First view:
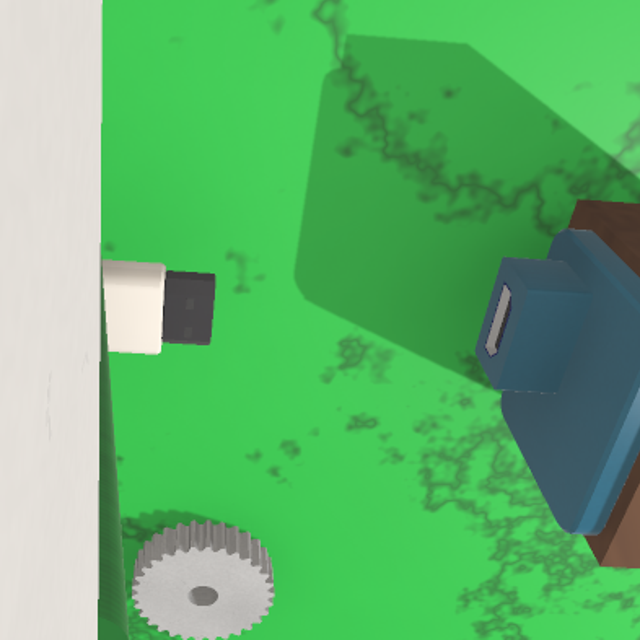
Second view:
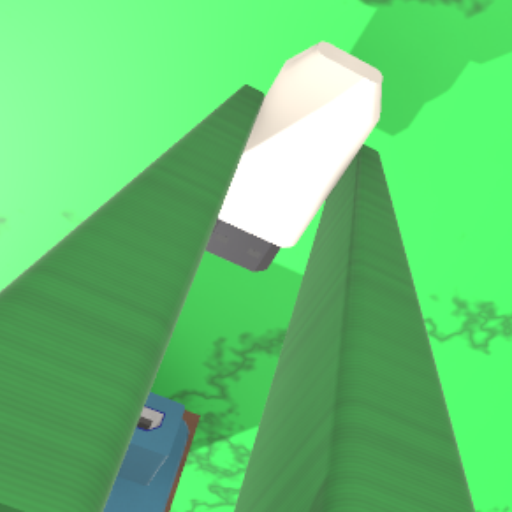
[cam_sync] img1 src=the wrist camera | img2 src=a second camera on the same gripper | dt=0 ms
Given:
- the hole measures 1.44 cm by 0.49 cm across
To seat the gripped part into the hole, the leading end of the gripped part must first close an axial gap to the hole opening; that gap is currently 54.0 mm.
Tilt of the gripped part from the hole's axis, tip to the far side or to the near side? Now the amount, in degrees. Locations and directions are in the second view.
0°
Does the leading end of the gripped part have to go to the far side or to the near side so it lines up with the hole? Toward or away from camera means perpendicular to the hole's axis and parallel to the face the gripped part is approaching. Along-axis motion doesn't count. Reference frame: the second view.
far side
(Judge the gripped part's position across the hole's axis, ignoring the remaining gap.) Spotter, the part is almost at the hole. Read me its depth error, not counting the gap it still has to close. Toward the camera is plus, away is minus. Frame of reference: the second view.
+3 mm
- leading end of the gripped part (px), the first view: (212, 312)
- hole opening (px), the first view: (499, 323)
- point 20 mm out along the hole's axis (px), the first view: (394, 316)
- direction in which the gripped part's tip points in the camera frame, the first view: [1.00, 0.07, 0.03]
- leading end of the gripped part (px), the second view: (231, 253)
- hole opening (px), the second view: (128, 411)
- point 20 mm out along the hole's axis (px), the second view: (164, 354)
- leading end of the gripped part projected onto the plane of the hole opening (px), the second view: (123, 424)
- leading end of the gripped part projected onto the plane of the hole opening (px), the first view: (505, 332)
